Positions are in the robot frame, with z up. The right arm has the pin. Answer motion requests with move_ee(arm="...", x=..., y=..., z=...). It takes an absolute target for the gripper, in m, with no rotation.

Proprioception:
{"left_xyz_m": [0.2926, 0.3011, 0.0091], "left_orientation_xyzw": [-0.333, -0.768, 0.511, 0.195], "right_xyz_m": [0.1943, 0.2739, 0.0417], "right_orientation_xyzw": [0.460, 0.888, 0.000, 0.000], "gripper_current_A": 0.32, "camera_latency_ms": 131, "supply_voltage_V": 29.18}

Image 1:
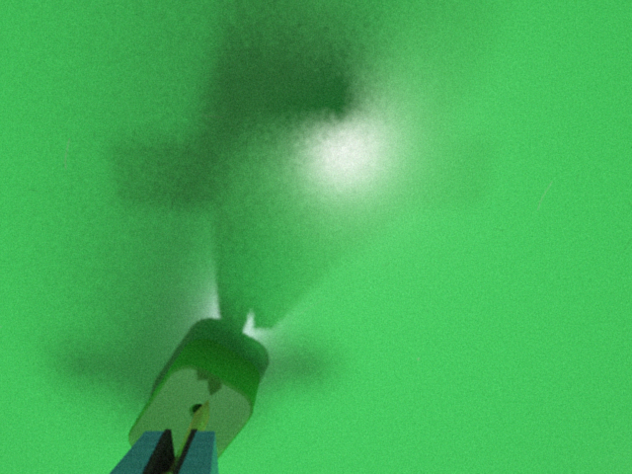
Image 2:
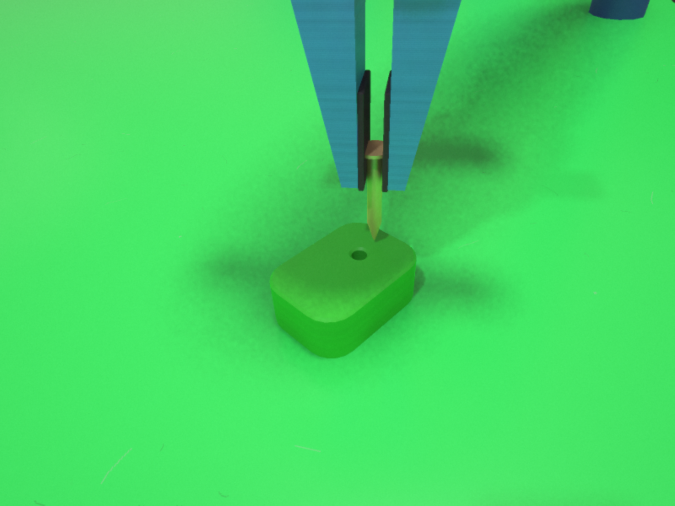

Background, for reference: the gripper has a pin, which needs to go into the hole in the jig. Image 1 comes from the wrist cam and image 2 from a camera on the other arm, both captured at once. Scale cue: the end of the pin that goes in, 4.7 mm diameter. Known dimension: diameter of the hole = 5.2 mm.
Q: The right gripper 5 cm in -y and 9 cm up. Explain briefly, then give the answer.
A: Now at [0.1943, 0.2739, 0.0417]
Move by [0.0000, -0.0500, 0.0900]
x: 0.1943 + 0.0000 = 0.1943
y: 0.2739 - 0.0500 = 0.2239
z: 0.0417 + 0.0900 = 0.1317
=> move_ee(arm="right", x=0.1943, y=0.2239, z=0.1317)

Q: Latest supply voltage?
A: 29.18 V

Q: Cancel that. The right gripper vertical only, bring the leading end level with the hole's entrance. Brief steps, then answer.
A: Now at [0.1943, 0.2739, 0.0417]
Move by [0.0000, 0.0000, -0.0017]
x: 0.1943 + 0.0000 = 0.1943
y: 0.2739 + 0.0000 = 0.2739
z: 0.0417 - 0.0017 = 0.0400
=> move_ee(arm="right", x=0.1943, y=0.2739, z=0.0400)
